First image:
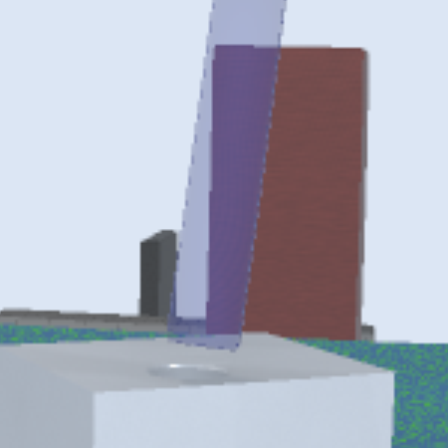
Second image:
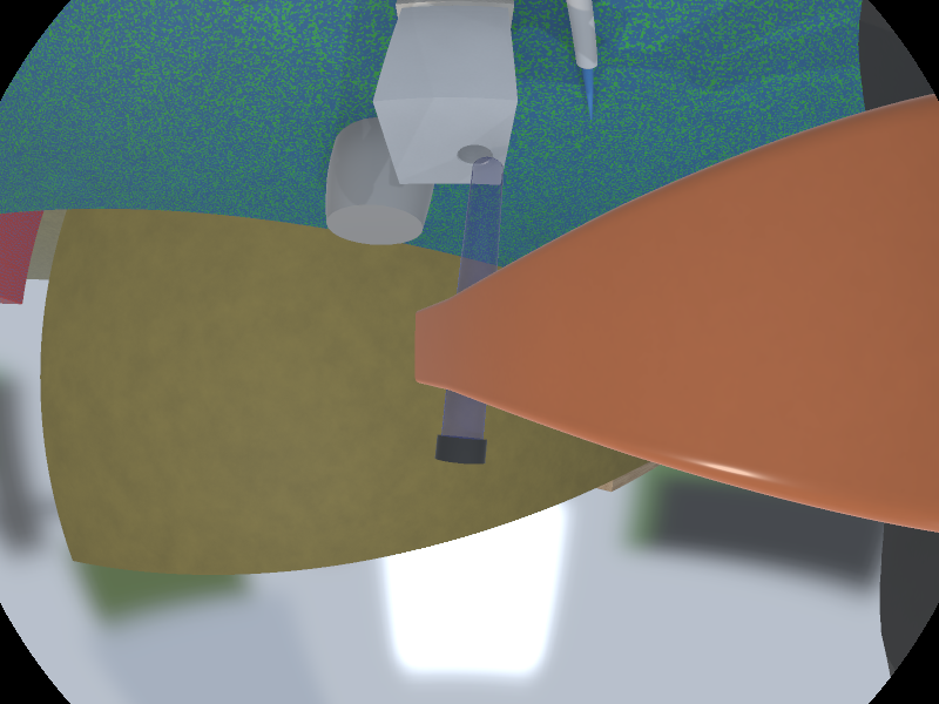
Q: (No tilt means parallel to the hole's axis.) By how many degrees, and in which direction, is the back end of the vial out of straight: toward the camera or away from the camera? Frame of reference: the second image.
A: 10°, toward the camera
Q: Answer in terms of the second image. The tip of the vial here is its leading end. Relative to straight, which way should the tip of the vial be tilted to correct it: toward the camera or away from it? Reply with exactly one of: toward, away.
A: toward
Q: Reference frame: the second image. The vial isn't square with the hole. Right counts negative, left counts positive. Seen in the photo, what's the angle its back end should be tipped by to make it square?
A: -4°
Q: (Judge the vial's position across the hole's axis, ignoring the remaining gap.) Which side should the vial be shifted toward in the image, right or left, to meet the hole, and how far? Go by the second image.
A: Left, 5.2 mm
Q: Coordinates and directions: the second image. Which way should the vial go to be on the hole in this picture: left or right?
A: left
